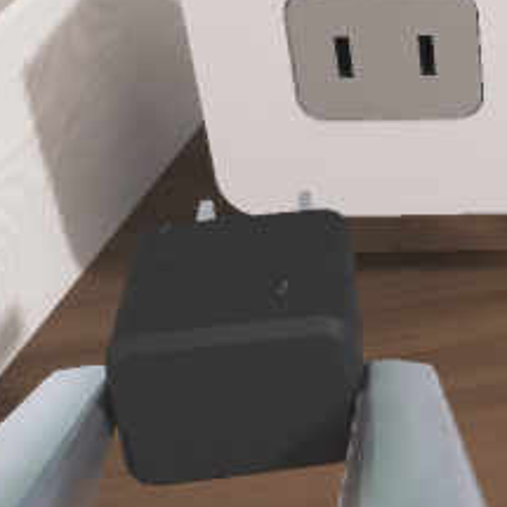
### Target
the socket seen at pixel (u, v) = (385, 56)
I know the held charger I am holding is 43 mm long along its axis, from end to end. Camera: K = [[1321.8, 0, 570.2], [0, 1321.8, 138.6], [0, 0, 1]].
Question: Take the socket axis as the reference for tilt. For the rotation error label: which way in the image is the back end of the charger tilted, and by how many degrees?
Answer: Right, 6°
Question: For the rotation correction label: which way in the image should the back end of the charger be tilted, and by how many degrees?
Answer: Left, 6°
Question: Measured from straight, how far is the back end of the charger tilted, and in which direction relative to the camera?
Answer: 10°, toward the camera
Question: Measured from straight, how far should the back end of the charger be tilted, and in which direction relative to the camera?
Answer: 10°, away from the camera
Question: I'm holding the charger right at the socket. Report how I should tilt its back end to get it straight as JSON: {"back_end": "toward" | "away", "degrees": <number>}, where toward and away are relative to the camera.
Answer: {"back_end": "away", "degrees": 10}
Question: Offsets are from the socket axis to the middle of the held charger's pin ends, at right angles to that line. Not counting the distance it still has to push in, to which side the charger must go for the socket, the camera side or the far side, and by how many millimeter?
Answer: To the camera side, 9 mm.
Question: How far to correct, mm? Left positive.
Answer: -11 mm
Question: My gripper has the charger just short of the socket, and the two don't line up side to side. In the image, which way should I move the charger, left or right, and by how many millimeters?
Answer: Right, 11 mm
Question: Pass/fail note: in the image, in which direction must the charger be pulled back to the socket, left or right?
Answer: Right
